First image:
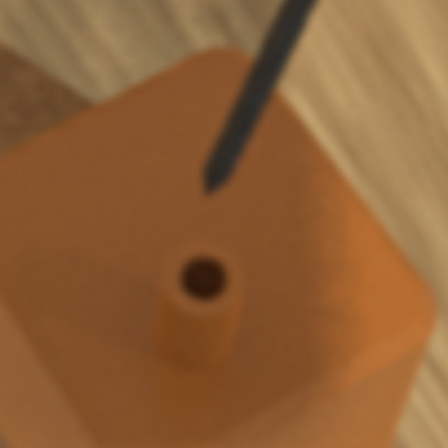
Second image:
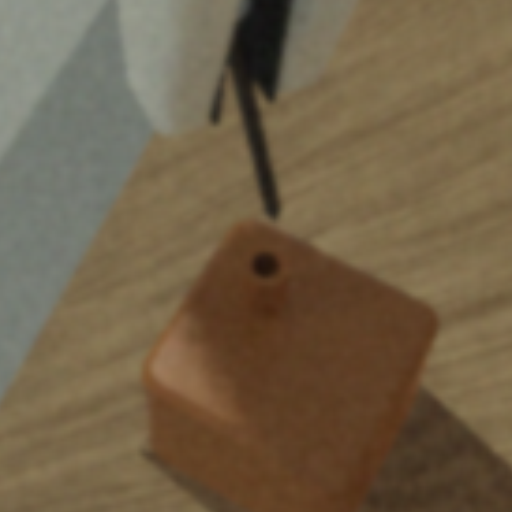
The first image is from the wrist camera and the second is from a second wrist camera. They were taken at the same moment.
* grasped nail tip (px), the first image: x=206, y=194
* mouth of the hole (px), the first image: x=203, y=278
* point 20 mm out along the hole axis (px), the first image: x=222, y=168
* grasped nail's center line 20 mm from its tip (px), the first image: x=264, y=75
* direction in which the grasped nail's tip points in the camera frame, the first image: [-0.21, 0.55, 0.81]
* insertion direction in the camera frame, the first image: [-0.06, 0.57, 0.82]
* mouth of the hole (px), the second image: x=265, y=264
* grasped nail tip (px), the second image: x=275, y=220
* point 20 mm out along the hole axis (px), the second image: x=269, y=202
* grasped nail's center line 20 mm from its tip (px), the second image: x=260, y=157
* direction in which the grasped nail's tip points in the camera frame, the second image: [0.21, 0.50, 0.84]
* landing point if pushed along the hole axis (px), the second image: x=271, y=265
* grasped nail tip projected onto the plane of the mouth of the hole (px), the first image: x=194, y=272

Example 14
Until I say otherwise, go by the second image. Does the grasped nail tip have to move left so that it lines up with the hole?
yes

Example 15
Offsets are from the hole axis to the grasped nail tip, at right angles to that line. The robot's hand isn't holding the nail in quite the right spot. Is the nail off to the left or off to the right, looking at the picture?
It's off to the right.

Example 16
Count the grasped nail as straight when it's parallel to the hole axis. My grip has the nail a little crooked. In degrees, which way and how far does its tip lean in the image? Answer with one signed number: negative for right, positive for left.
-7°

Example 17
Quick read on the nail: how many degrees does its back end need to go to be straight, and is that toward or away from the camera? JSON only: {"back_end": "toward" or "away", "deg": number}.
{"back_end": "away", "deg": 4}

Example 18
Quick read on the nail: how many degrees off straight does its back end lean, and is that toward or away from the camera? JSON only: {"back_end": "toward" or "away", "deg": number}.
{"back_end": "toward", "deg": 4}

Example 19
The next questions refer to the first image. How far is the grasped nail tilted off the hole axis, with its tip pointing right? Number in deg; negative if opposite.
-8

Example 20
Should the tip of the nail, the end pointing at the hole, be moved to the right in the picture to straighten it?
Yes
